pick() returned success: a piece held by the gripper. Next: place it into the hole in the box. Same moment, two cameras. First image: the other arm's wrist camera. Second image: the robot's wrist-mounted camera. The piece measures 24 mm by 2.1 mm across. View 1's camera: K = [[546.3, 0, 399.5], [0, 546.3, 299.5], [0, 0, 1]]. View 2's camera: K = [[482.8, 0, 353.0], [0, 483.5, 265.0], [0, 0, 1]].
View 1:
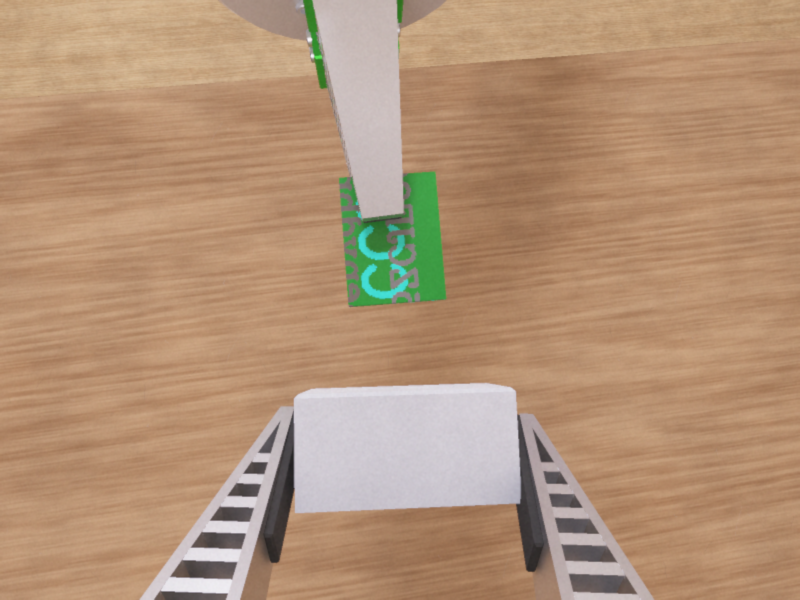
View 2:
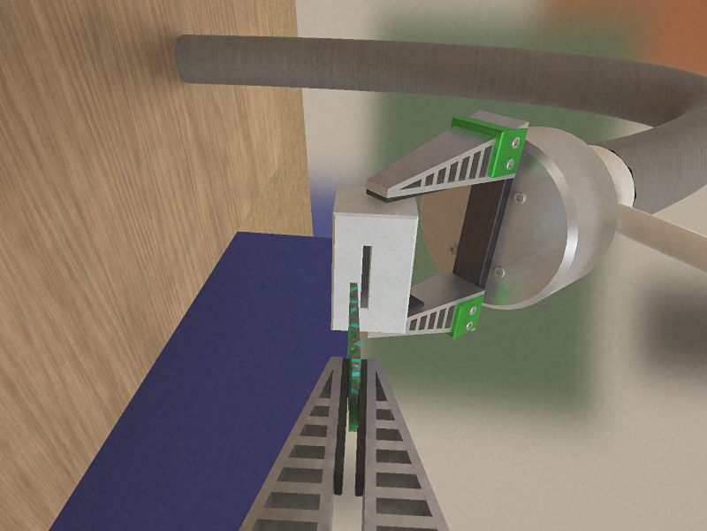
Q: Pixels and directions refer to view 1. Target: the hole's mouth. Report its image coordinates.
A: (401, 387)

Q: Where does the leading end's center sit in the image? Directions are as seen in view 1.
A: (397, 303)

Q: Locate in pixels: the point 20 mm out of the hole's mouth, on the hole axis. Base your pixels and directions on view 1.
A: (398, 303)

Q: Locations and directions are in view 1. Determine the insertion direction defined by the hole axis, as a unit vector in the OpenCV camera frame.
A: [0.03, 0.99, -0.11]

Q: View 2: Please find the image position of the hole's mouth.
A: (365, 278)

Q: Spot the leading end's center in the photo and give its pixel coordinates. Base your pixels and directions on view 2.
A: (352, 315)

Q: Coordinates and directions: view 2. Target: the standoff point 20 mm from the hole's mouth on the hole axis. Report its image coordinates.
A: (364, 314)

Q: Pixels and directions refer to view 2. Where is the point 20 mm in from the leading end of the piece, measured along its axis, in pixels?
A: (353, 364)

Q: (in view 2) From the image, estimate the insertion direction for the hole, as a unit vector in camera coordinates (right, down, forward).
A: [0.04, -0.51, 0.86]

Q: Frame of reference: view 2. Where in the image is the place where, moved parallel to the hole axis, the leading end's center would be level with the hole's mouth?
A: (354, 278)

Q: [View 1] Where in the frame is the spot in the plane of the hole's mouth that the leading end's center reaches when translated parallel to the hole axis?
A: (400, 387)

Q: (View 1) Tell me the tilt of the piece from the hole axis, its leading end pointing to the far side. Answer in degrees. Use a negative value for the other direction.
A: 3

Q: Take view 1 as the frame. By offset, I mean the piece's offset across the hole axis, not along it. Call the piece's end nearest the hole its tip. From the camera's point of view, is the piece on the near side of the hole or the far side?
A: The far side.

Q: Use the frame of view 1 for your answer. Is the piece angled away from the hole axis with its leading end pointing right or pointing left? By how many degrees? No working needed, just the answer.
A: Right, 3°

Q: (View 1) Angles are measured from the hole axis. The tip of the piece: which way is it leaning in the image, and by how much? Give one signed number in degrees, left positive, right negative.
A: -3°

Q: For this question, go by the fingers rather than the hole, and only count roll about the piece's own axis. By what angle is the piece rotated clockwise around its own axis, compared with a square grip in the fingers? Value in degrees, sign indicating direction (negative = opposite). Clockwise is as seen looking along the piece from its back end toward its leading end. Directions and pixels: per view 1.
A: 0
